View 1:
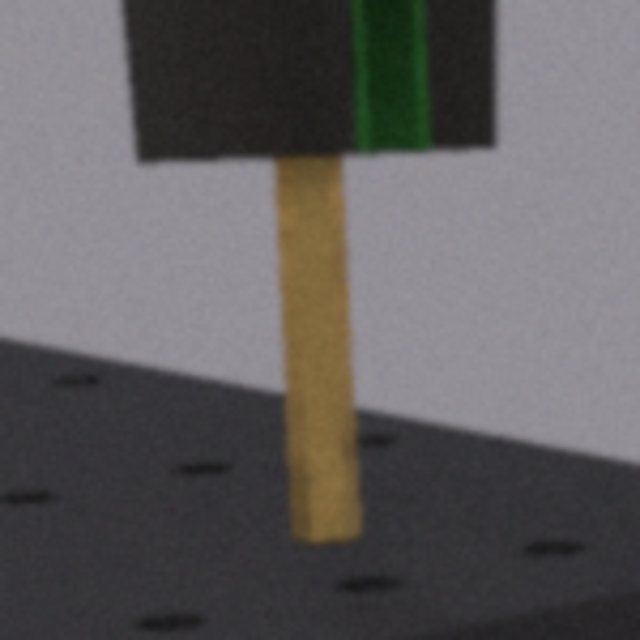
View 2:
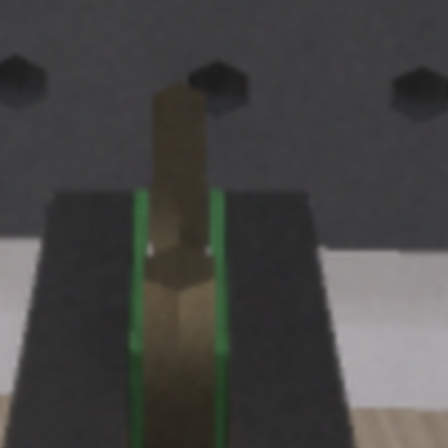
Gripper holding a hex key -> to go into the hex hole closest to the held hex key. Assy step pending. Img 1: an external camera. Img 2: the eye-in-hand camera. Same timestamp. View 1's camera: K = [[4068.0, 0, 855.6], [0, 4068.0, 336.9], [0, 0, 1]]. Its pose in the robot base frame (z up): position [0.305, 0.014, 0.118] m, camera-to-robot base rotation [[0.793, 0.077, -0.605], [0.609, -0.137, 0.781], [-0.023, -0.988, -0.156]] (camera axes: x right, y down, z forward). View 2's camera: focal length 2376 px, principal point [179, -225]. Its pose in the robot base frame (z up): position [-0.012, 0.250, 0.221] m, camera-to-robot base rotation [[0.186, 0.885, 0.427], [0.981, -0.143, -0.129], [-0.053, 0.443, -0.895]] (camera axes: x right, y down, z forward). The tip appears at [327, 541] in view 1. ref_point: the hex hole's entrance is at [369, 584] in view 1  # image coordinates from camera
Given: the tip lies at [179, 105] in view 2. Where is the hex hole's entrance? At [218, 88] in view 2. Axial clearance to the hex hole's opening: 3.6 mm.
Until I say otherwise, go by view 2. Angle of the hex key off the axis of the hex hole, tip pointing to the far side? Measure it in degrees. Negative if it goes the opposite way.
5.3
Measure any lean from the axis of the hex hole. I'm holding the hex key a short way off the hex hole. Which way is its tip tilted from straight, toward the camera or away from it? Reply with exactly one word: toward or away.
away
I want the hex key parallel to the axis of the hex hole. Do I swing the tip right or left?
Right
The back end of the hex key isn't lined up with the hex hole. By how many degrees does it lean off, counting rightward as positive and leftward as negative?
+2.7°
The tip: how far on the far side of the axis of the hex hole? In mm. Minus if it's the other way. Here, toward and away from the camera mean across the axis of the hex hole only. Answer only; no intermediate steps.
-0.4
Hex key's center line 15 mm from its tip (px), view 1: [317, 336]
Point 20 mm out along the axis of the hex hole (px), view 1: [357, 315]
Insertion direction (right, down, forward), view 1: [0.02, 0.99, 0.16]
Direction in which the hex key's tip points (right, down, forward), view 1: [0.04, 1.00, 0.05]
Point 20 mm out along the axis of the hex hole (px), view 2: [208, 235]
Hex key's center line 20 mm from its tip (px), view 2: [179, 237]
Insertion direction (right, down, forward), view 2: [0.05, -0.44, 0.89]
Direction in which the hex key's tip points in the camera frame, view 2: [0.00, -0.36, 0.93]
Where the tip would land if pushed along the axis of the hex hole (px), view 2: [181, 81]
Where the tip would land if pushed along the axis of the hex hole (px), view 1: [329, 589]
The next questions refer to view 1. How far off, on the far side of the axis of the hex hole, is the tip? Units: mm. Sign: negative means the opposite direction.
-1.2
